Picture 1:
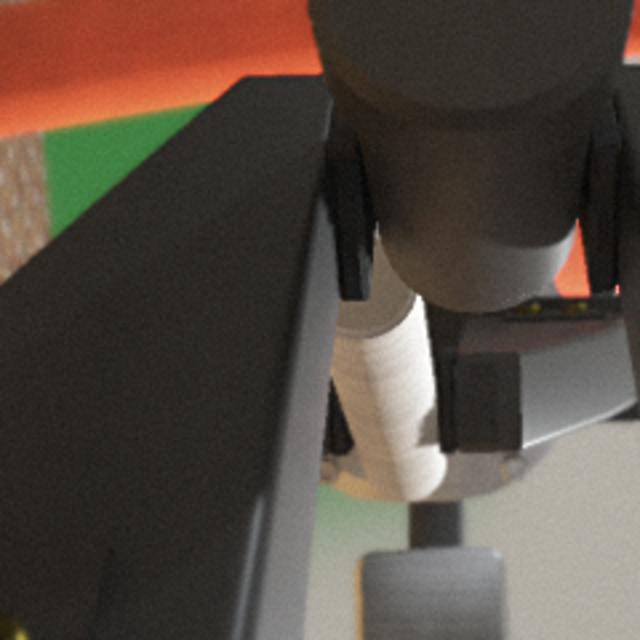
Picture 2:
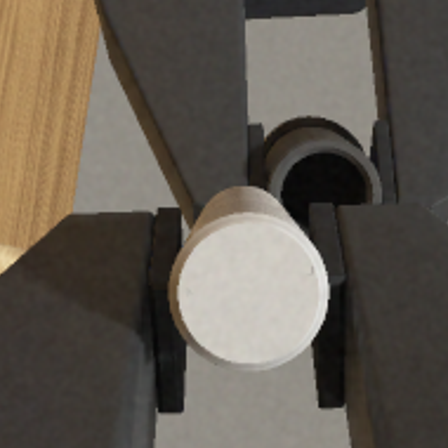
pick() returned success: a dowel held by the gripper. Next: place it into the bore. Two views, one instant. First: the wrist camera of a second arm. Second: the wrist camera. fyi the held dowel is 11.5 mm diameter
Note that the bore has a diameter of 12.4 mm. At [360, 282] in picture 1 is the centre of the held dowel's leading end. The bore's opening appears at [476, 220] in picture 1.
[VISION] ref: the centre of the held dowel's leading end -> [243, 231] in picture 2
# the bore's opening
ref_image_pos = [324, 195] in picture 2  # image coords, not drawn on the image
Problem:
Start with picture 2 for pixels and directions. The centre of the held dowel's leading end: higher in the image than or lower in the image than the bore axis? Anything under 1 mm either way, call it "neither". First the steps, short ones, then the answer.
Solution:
Tip at [243, 231], bore at [324, 195]
Gap along the axis ≈ 21.7 mm
Pushed straight in, it lands at [243, 211]
Its miss has a component of 15.9 px toward the bottom of the picture
Scale that way ≈ 6.98 px/mm
Offset = 15.9 / 6.98 = 2.3 mm
So: lower

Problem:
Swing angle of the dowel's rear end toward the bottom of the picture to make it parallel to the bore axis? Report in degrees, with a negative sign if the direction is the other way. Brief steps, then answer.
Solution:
Tip at [243, 231]
50 mm back along its center line: [246, 267]
If it were straight, that would be at [244, 305]
The difference has a component of 37.4 px toward the top of the picture
At about 11.32 px/mm, that's 37.4 / 11.32 = 3.3 mm
Its rear end leans asin(3.3 / 50) = 4° that way, so its tip points toward the bottom of the picture
So: 4
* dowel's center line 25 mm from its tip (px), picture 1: [380, 363]
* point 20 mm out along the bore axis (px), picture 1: [478, 293]
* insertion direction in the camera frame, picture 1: [0.00, -0.41, -0.91]
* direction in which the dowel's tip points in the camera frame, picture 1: [-0.01, -0.47, -0.88]
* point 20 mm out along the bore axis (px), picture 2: [334, 211]
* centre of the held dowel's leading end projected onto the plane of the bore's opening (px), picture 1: [339, 202]

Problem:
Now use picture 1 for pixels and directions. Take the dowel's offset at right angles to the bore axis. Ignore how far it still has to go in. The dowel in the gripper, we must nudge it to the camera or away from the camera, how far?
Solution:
To the camera, 3.5 mm.

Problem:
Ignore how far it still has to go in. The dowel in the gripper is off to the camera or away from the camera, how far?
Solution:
Away from the camera, 3.5 mm.
